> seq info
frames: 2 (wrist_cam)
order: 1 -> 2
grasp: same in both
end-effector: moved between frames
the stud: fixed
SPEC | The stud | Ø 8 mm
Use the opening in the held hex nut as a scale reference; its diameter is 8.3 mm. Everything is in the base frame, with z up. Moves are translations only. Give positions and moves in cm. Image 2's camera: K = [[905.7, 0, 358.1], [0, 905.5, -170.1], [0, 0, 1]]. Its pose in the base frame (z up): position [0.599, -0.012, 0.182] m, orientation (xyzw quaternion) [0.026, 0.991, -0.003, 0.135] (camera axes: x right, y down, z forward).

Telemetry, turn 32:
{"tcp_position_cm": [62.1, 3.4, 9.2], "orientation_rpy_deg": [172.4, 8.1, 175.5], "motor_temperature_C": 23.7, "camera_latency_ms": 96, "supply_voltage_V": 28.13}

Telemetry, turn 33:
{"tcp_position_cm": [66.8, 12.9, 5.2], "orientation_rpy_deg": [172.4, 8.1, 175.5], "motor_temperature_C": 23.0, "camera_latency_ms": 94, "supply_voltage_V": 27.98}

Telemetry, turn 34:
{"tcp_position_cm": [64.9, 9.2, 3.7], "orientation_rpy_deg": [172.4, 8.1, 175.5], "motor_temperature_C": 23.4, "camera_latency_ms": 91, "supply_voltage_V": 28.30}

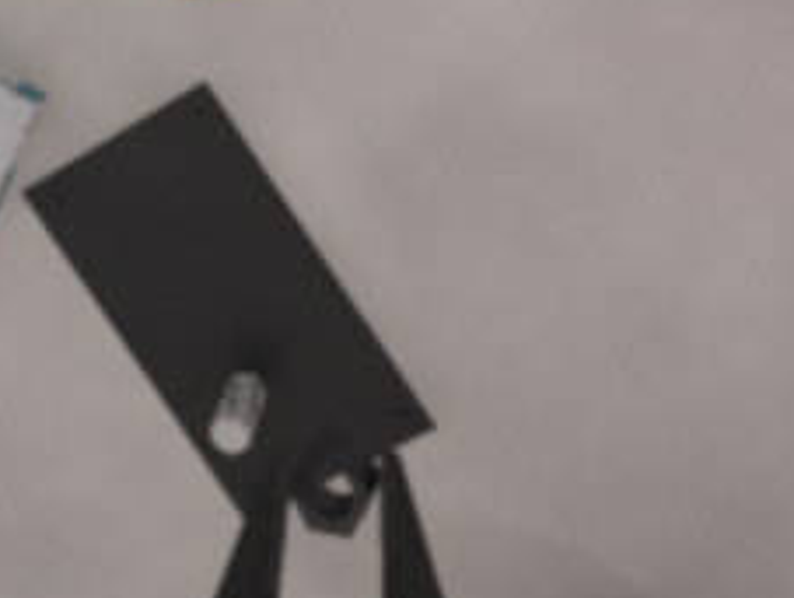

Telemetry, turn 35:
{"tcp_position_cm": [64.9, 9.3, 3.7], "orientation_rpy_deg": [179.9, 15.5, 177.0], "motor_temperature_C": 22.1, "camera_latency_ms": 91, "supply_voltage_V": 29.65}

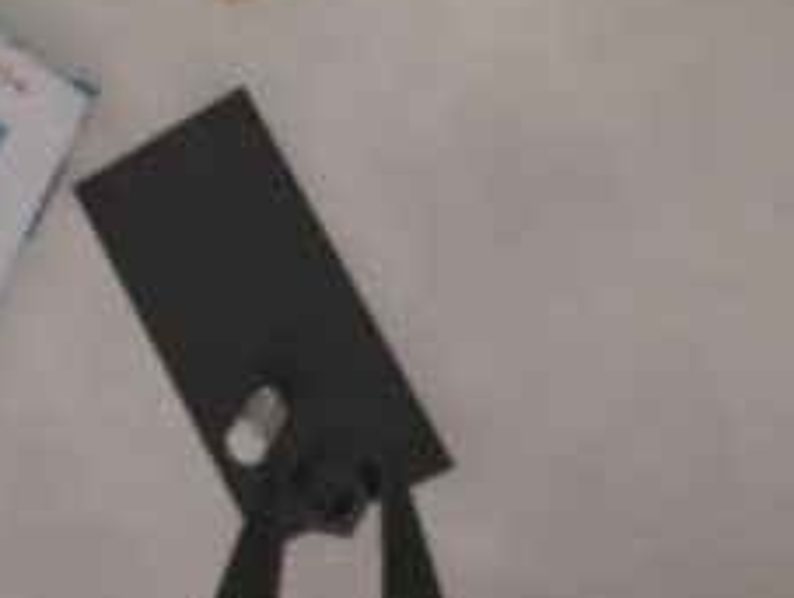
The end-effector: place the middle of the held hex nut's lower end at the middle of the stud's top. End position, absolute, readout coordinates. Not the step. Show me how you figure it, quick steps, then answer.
Now at [64.9, 9.3, 3.7]
Move by [2.6, 1.3, -2.0]
x: 64.9 + 2.6 = 67.5
y: 9.3 + 1.3 = 10.6
z: 3.7 - 2.0 = 1.7
Answer: [67.5, 10.6, 1.7]
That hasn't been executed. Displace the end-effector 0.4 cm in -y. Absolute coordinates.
[64.9, 8.9, 3.7]
